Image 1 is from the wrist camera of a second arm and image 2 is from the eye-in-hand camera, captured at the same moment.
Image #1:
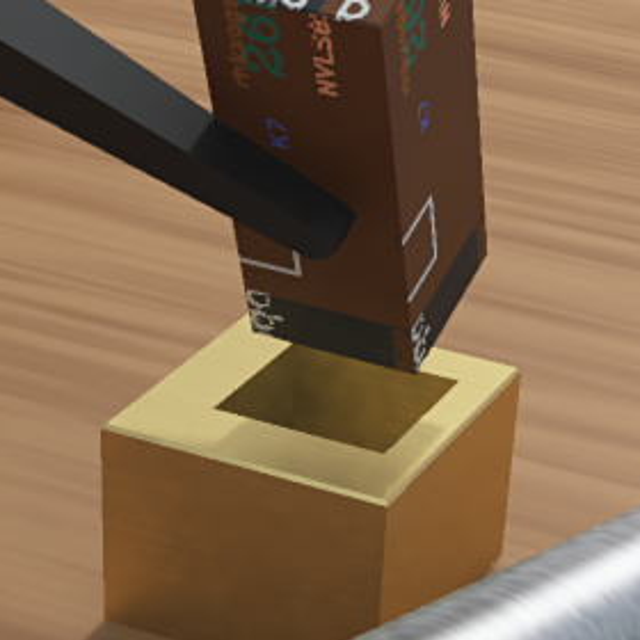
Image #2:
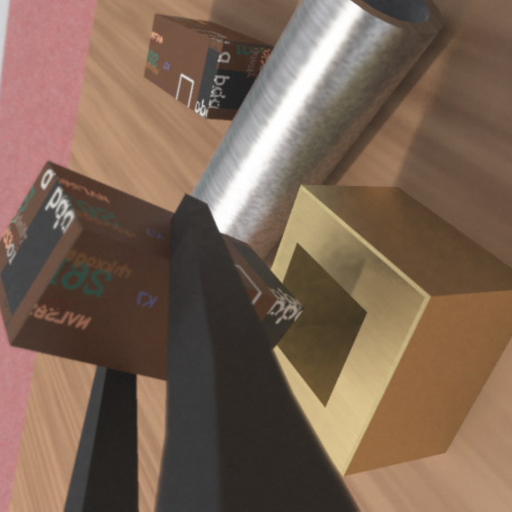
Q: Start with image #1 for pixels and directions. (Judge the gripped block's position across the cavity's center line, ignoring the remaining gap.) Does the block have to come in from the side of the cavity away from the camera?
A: No

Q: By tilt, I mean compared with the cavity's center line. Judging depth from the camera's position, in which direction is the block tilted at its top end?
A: Toward the camera's position

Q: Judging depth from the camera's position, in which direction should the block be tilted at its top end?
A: Away from the camera's position

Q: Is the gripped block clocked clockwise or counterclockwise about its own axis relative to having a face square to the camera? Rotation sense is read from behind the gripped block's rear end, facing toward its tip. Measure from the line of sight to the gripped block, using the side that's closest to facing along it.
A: Clockwise

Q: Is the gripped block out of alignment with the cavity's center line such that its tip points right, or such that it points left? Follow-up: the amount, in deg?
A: 8 degrees right

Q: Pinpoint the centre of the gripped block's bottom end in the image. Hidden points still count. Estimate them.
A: (370, 295)

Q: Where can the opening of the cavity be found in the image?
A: (338, 394)

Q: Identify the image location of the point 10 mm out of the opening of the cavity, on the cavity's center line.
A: (342, 323)

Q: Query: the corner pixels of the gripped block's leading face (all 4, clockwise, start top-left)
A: (328, 217), (487, 256), (416, 377), (252, 334)

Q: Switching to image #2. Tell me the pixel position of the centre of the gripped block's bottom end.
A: (243, 316)

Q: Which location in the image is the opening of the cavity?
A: (310, 322)

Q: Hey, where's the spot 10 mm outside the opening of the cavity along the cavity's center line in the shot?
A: (271, 325)

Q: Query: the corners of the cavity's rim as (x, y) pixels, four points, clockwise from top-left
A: (297, 242), (367, 312), (325, 408), (265, 330)

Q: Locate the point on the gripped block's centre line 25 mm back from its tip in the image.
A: (149, 286)

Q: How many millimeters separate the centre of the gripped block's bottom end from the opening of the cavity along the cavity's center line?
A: 15 mm

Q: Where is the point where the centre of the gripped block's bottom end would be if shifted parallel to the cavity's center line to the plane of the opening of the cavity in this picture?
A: (300, 312)

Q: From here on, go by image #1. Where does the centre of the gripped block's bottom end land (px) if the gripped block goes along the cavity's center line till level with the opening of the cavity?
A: (364, 400)
